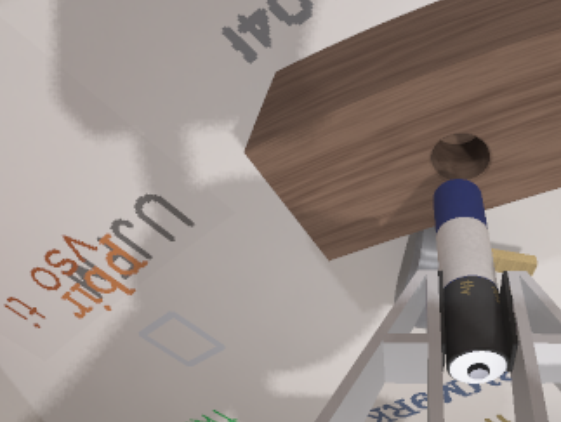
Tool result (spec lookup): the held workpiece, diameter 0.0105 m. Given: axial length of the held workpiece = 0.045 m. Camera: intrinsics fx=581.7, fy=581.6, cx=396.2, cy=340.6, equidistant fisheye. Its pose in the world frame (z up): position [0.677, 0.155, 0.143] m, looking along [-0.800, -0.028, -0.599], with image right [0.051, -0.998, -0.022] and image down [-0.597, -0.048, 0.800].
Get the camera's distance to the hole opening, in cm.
12.8 cm
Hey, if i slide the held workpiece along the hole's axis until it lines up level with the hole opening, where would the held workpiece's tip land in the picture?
(455, 179)
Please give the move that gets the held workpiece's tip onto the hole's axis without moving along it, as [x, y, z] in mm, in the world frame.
[5.6, -0.4, 0.0]
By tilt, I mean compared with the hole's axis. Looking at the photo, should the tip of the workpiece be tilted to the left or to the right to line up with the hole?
To the right.
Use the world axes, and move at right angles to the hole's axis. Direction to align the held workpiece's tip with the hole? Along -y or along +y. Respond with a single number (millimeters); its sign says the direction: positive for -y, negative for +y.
0
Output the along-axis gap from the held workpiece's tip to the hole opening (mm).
6 mm
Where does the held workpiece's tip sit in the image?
(457, 197)
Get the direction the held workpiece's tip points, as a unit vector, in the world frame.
[0.00, 0.03, -1.00]
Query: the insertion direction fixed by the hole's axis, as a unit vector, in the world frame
[0.00, 0.00, -1.00]
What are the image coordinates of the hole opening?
(460, 159)
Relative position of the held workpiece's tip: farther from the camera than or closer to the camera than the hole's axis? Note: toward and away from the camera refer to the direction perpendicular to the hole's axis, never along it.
farther
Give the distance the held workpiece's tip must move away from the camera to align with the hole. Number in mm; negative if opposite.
-5
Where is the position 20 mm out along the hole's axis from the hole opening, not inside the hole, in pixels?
(466, 219)
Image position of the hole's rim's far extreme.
(462, 182)
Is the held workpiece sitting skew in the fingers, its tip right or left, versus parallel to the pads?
left
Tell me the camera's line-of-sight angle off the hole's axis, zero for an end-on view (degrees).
35°
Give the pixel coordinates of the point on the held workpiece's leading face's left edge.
(433, 199)
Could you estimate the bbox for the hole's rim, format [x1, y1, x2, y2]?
[431, 134, 490, 182]
